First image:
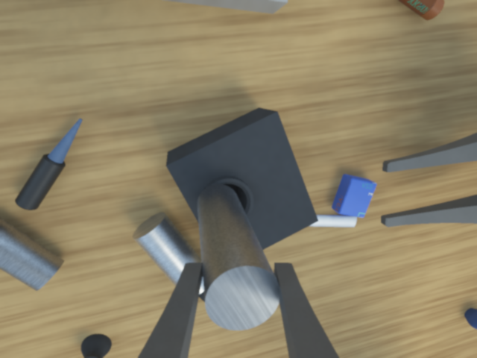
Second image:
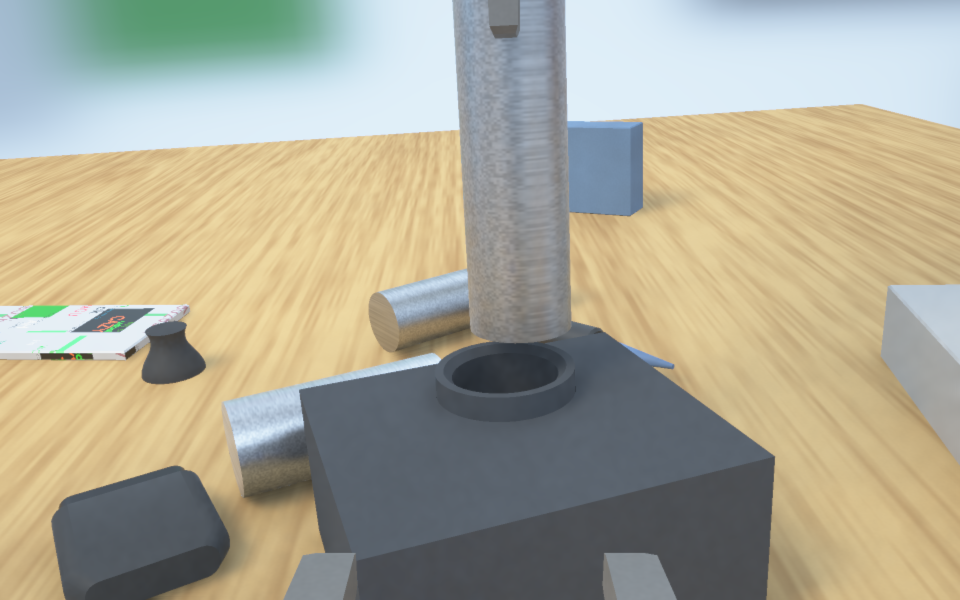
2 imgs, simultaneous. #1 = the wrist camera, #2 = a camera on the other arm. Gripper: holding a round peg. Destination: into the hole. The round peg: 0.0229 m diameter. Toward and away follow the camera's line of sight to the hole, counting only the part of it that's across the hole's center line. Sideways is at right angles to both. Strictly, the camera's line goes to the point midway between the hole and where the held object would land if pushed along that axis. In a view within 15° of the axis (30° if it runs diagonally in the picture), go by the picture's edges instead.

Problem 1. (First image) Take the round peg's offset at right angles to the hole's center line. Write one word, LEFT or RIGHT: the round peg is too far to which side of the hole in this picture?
LEFT

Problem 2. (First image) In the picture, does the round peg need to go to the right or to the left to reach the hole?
It needs to go to the right.

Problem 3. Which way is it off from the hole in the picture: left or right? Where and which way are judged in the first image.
Left

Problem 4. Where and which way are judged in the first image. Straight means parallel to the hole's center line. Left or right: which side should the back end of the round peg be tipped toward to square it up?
Right

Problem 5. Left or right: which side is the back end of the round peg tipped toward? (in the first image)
Left

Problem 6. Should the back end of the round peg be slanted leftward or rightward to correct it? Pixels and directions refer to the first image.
It should be slanted rightward.

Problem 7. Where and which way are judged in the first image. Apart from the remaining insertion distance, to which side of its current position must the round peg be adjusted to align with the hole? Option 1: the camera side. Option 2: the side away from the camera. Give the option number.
2
